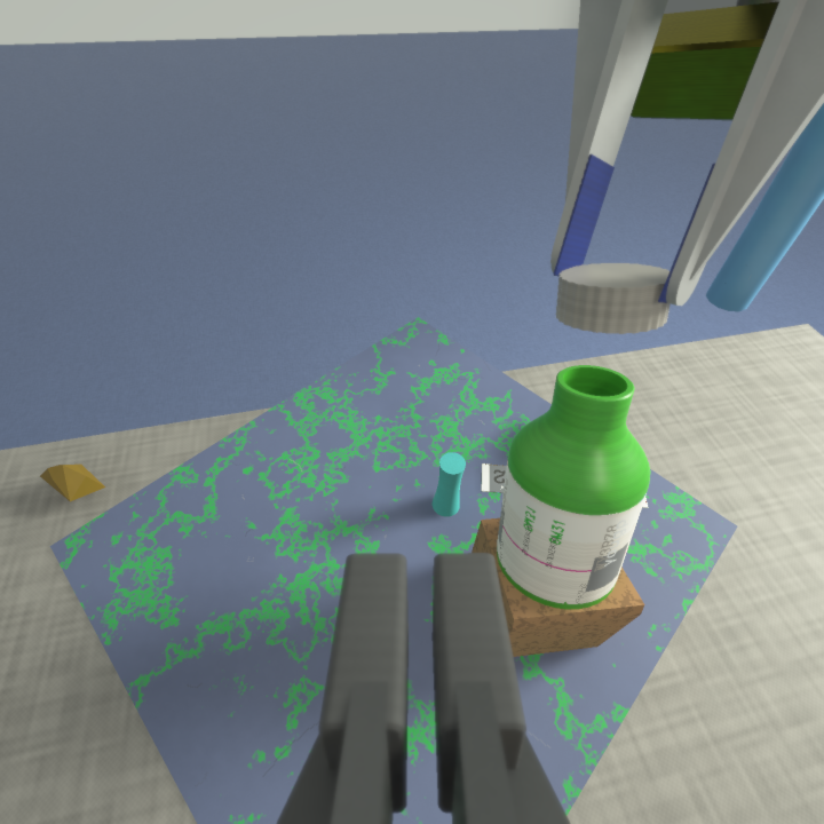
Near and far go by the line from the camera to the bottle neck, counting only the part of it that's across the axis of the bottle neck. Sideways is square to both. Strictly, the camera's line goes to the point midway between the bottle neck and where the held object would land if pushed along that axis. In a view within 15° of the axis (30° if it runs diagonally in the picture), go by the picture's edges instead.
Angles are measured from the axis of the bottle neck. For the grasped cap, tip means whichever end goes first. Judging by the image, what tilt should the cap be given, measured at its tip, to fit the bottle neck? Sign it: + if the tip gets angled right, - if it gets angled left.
-4.3°

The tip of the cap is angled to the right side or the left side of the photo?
It is angled to the right side.

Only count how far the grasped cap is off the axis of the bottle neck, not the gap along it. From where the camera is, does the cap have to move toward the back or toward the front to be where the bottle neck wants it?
back

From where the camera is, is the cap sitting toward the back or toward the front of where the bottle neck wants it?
front

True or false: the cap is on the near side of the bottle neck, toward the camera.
True

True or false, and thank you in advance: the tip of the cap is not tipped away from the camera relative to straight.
True
